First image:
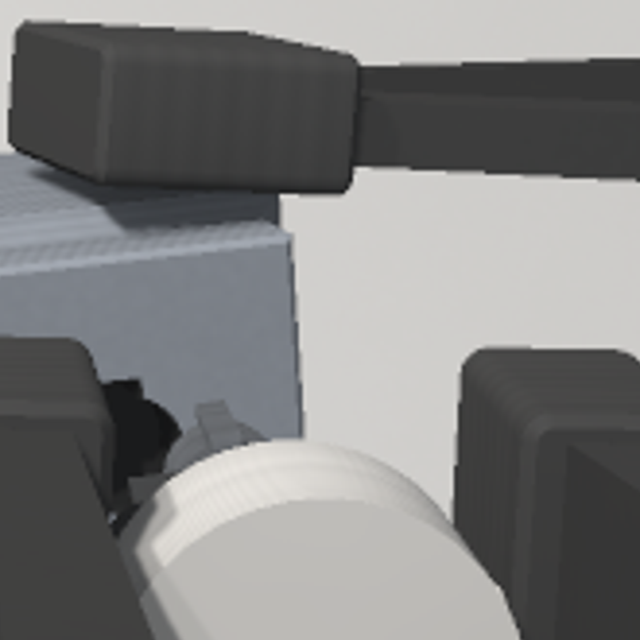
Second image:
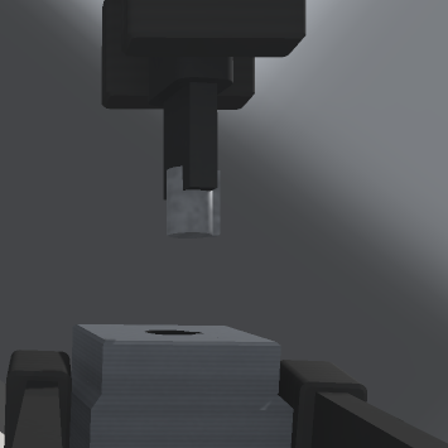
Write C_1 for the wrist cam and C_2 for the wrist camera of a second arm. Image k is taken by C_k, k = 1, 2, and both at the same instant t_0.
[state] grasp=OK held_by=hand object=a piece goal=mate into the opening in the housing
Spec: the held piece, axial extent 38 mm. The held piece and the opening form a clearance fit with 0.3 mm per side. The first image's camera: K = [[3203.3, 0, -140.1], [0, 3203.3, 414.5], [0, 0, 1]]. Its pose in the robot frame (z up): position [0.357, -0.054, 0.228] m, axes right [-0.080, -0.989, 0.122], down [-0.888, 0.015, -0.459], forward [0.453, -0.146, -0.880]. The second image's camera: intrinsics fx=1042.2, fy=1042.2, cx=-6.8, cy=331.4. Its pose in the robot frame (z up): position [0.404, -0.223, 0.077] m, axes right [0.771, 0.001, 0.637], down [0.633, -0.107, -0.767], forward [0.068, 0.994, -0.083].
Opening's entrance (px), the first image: (126, 456)
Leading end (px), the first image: (220, 474)
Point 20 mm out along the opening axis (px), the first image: (223, 542)
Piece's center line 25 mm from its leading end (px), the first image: (279, 608)
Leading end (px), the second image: (189, 235)
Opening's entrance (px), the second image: (170, 332)
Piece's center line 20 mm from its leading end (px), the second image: (189, 76)
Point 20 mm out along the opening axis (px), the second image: (176, 173)
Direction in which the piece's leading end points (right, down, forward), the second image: [-0.01, 1.00, -0.05]
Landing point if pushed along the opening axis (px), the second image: (185, 334)
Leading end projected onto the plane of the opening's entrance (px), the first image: (160, 425)
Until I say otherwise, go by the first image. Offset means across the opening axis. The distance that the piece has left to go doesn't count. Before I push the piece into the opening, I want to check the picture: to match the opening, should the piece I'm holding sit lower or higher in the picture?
lower
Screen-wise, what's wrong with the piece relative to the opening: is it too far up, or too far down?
It's too far up on the screen.
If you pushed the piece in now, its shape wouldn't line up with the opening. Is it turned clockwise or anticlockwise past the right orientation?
It's turned anticlockwise past it.
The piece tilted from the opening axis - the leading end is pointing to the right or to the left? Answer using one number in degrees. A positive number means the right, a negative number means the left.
9.1
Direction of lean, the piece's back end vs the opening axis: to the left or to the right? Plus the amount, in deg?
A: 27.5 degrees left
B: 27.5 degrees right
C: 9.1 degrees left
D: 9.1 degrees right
C
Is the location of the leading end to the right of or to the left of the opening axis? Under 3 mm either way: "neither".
neither
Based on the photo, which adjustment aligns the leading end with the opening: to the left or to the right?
Left
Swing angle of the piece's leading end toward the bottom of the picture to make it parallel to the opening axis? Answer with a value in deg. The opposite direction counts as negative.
0.7
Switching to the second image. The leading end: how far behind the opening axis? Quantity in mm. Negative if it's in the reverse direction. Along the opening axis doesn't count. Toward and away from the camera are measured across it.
-1.5
